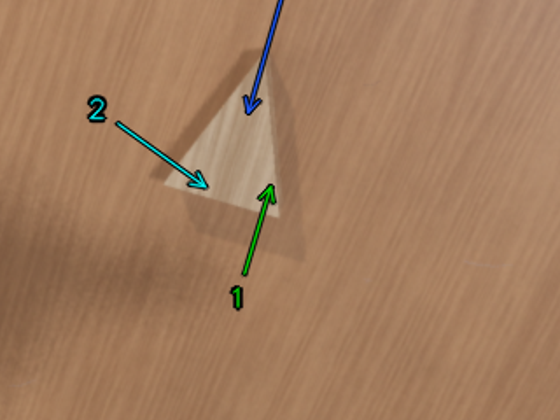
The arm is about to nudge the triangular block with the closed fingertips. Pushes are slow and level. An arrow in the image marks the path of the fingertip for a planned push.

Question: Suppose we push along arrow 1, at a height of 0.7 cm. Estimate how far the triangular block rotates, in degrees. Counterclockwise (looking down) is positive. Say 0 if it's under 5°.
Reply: 27
